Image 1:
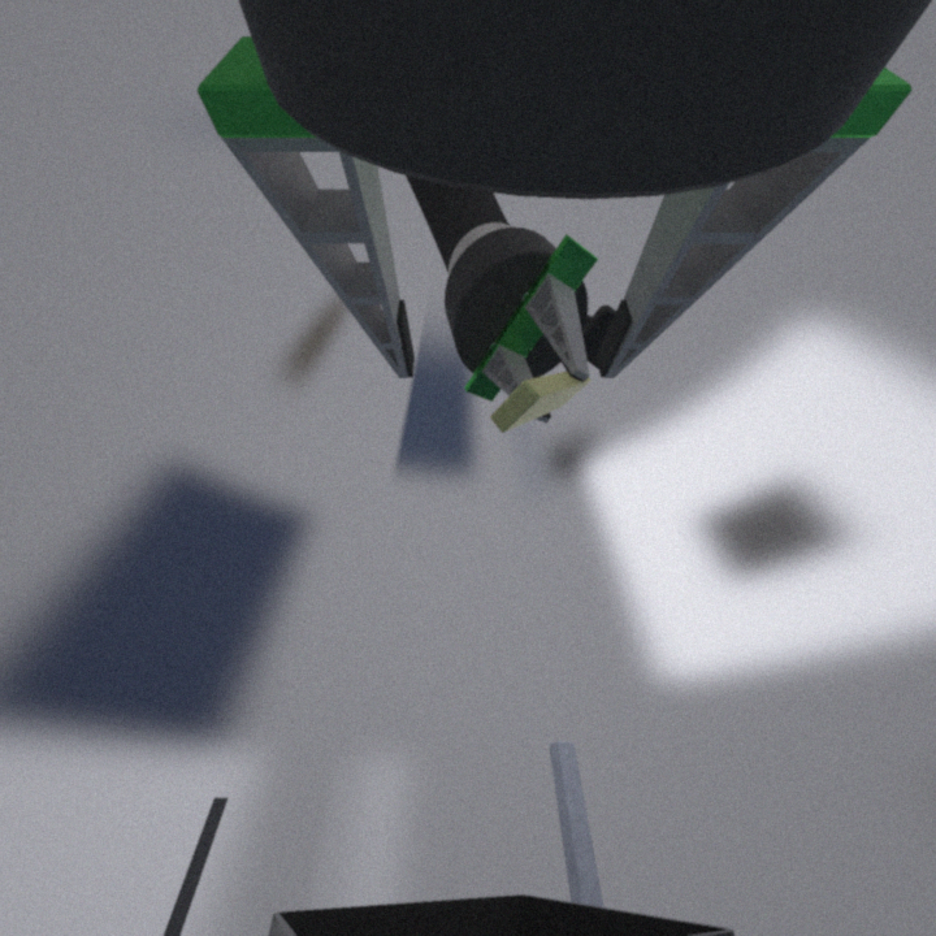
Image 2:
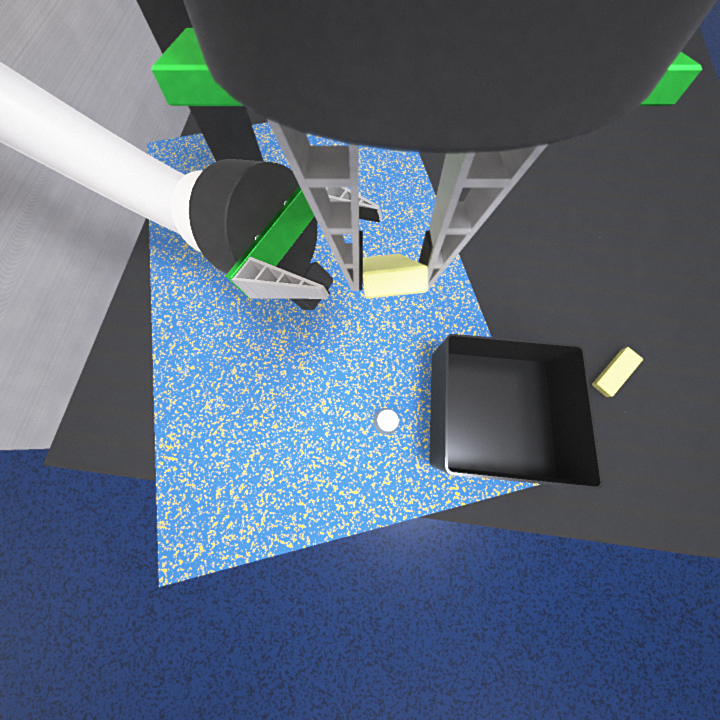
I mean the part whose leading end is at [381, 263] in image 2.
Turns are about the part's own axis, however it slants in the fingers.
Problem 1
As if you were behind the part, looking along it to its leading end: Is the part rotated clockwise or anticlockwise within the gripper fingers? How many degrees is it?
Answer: anticlockwise, 6 degrees
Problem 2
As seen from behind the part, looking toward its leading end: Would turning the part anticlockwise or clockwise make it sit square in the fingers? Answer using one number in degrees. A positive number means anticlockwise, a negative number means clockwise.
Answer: -6
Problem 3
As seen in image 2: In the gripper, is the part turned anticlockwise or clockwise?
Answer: anticlockwise
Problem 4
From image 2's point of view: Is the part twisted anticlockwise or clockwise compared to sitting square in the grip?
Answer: anticlockwise
